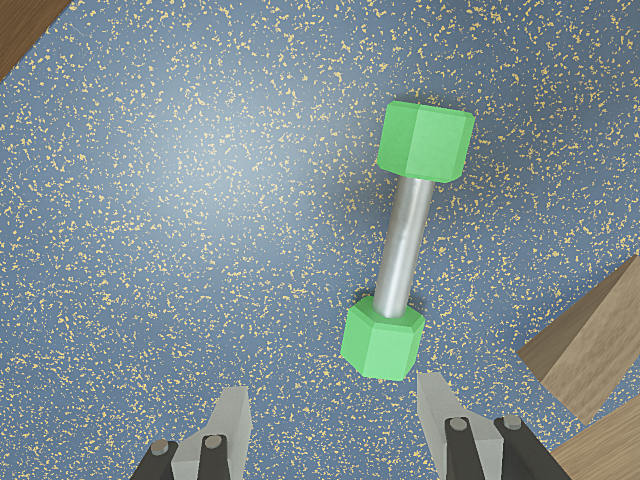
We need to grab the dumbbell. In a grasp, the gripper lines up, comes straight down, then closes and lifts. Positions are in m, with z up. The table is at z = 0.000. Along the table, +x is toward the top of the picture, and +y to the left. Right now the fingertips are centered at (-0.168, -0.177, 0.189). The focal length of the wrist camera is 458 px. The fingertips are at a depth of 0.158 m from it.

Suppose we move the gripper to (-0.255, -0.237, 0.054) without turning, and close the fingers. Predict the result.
The fingers miss it, and close on air.

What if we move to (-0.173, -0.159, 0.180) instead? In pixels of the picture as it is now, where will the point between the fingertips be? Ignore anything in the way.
(282, 396)

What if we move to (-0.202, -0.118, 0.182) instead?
(177, 464)
